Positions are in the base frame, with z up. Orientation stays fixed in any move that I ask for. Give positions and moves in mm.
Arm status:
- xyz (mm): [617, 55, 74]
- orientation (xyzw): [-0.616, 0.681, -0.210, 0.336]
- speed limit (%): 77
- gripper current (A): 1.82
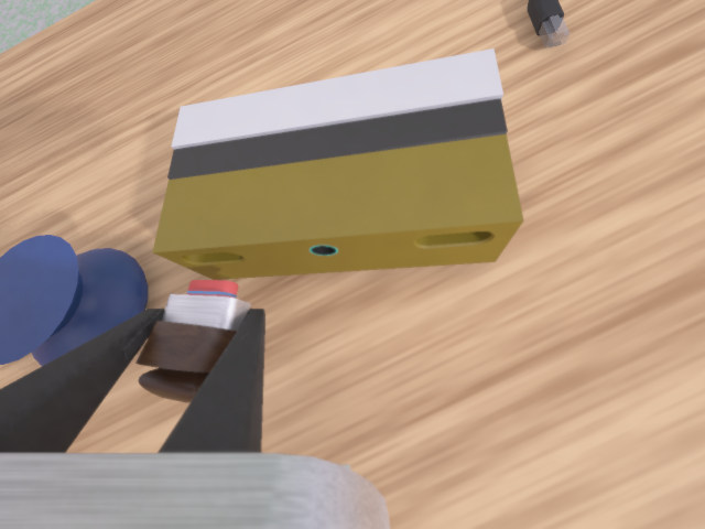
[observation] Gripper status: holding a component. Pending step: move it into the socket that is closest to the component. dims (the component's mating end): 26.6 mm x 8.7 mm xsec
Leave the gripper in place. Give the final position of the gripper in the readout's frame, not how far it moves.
[617, 55, 74]
